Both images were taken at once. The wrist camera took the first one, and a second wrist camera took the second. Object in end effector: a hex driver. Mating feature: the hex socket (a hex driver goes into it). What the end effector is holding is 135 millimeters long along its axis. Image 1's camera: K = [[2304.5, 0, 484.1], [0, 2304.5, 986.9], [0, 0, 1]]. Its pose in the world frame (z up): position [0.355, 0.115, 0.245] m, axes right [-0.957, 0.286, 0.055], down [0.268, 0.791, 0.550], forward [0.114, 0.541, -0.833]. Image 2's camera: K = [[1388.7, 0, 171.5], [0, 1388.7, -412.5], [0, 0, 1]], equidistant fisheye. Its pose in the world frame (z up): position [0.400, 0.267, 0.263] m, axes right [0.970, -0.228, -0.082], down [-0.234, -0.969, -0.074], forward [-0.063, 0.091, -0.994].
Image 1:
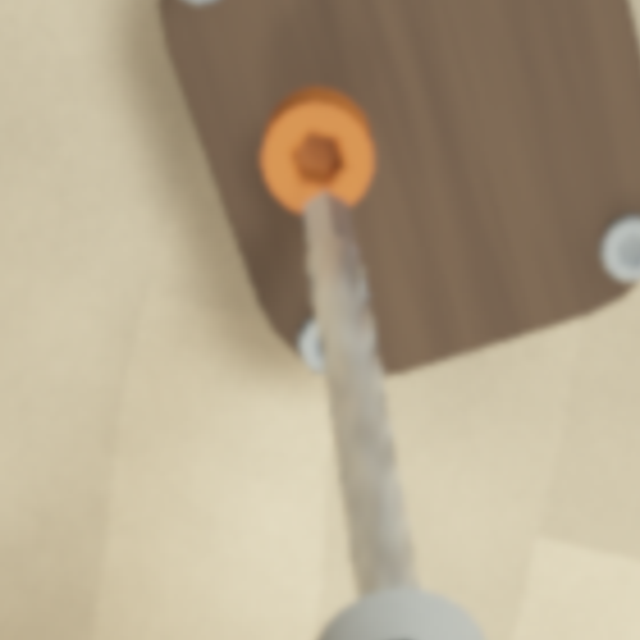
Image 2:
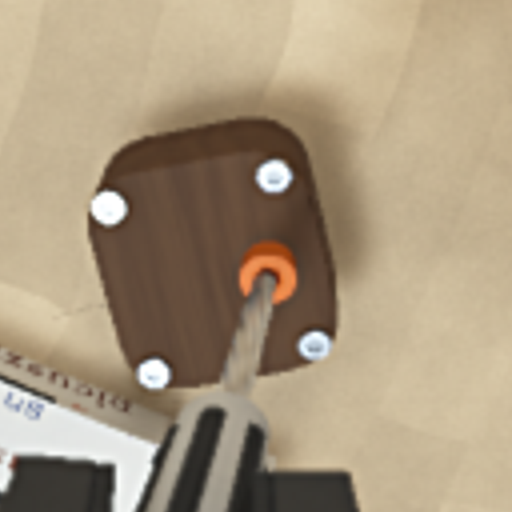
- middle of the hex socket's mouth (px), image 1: (317, 160)
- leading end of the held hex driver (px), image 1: (326, 213)
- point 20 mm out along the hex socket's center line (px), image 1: (316, 220)
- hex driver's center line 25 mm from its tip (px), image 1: (347, 341)
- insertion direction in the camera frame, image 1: [-0.06, -0.55, 0.83]
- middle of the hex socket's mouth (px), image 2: (268, 279)
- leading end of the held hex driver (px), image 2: (264, 283)
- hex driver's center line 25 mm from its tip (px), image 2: (252, 325)
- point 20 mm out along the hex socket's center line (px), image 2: (265, 327)
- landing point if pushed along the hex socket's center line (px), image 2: (265, 266)
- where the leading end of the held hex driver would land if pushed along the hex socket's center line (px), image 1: (326, 190)
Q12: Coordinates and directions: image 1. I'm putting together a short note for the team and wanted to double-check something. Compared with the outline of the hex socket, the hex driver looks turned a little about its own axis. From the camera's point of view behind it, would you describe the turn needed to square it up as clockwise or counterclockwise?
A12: Counterclockwise
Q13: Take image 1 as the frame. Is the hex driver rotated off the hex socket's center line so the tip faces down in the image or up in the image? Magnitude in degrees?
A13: 8 degrees up
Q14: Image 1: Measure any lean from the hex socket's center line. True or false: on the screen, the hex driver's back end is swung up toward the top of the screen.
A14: False
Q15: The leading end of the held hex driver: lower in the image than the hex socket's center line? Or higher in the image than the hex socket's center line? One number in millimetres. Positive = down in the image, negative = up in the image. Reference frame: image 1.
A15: 2.7
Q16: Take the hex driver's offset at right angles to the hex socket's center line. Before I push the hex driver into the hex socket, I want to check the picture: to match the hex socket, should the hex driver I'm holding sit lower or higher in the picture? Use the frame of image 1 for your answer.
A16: higher
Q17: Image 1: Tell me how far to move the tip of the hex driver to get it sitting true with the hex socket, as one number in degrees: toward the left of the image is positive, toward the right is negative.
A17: -4°
